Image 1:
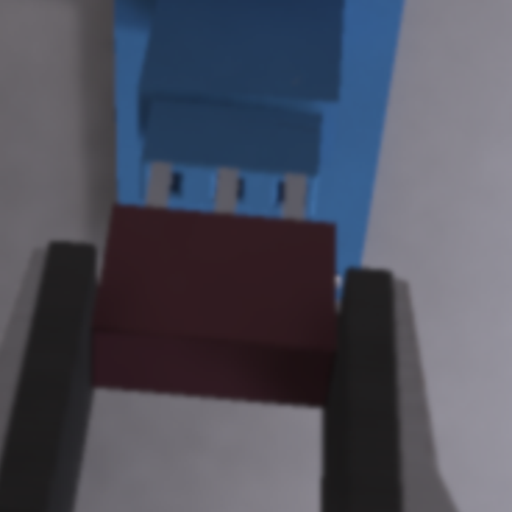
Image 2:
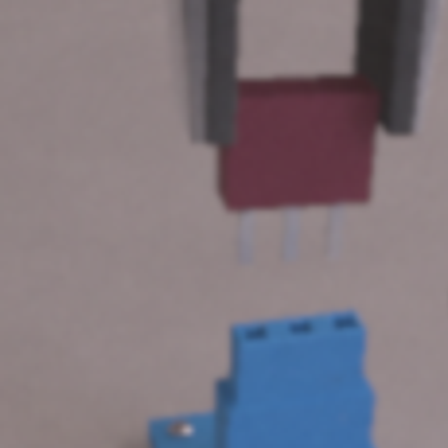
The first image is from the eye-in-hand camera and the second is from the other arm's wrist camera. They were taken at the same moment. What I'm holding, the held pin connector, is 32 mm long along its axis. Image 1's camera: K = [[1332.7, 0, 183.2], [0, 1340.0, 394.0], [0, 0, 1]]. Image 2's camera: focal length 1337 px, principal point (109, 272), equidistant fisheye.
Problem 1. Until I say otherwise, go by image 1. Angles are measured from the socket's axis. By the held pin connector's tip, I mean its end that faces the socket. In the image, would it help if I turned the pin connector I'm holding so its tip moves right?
Yes

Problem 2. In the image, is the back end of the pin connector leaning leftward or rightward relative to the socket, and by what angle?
Rightward, 2°

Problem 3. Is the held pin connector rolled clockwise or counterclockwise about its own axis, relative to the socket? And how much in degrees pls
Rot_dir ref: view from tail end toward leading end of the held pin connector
1 deg clockwise

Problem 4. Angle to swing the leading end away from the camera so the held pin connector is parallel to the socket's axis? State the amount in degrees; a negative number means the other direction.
-2

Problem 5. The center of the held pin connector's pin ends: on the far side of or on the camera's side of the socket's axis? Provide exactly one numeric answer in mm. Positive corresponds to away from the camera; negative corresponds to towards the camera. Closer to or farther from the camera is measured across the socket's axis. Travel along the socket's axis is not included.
-9

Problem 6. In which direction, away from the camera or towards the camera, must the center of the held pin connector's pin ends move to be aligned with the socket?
away
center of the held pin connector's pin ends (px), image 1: (228, 176)
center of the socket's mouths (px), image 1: (227, 189)
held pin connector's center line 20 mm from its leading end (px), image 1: (217, 290)
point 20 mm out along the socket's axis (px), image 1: (213, 297)
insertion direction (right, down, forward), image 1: [0.11, -0.74, 0.66]
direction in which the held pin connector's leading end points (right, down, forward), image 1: [0.08, -0.73, 0.68]
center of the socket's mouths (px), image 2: (298, 326)
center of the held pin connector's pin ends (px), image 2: (288, 258)
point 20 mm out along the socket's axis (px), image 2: (304, 224)
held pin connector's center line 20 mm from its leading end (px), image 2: (295, 153)
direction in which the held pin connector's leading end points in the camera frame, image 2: [0.01, 0.87, 0.49]
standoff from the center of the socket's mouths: 8 mm
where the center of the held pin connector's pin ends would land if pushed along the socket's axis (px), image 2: (286, 299)
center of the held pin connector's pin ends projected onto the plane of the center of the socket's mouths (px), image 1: (233, 133)
